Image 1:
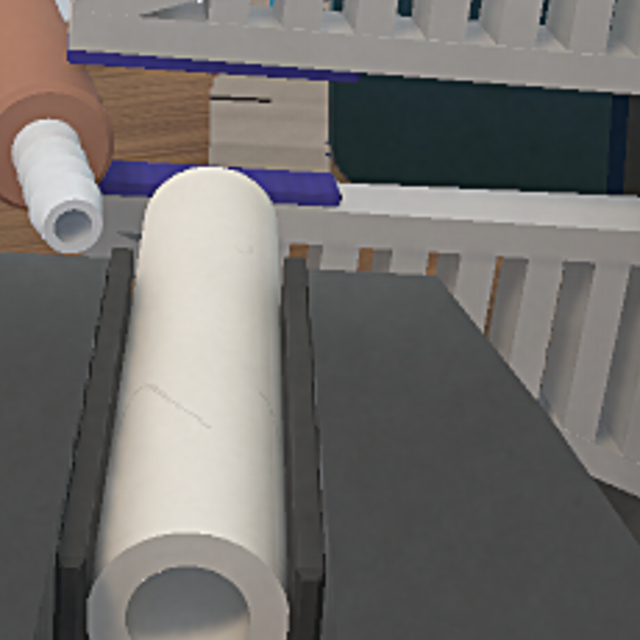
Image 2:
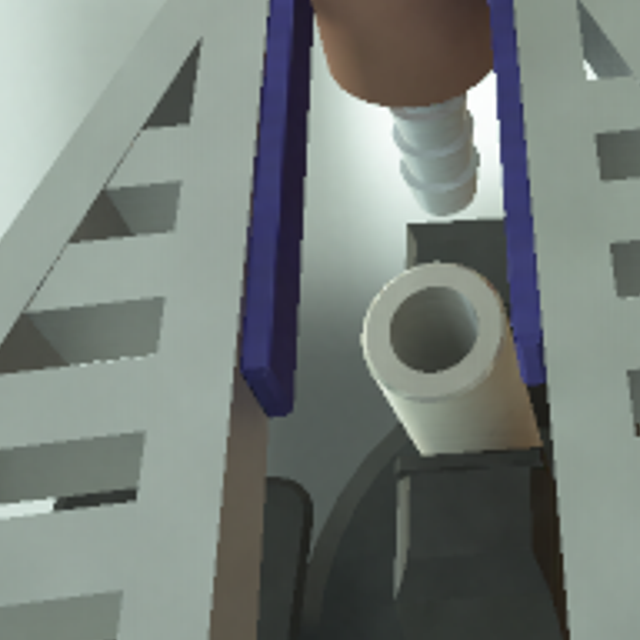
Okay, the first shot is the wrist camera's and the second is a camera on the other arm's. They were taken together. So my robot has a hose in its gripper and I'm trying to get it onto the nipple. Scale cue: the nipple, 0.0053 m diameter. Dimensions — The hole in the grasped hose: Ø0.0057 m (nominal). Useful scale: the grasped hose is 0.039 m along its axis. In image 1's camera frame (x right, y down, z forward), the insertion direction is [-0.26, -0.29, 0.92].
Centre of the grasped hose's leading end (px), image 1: [210, 226]
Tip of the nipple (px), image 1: [72, 226]
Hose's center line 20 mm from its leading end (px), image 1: [201, 384]
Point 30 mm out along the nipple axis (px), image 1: [163, 485]
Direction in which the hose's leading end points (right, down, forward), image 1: [0.00, -0.29, 0.96]
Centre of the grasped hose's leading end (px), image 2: [434, 328]
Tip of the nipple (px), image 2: [445, 192]
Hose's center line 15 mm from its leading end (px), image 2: [463, 398]
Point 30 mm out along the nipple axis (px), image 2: [490, 427]
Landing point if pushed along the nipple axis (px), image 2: [428, 305]
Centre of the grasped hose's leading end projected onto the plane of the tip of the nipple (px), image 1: [202, 210]

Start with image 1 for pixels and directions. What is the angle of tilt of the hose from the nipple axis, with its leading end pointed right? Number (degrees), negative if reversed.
14

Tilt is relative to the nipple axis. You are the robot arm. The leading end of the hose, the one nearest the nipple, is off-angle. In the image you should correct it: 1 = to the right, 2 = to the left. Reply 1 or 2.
2

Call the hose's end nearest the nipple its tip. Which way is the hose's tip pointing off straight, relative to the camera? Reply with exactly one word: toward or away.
away

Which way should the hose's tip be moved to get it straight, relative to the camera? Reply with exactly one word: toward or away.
toward

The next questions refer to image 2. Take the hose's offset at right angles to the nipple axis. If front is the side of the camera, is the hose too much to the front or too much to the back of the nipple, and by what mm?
Too much to the front, 8.8 mm.

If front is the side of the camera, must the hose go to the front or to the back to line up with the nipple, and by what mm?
To the back, 8.8 mm.
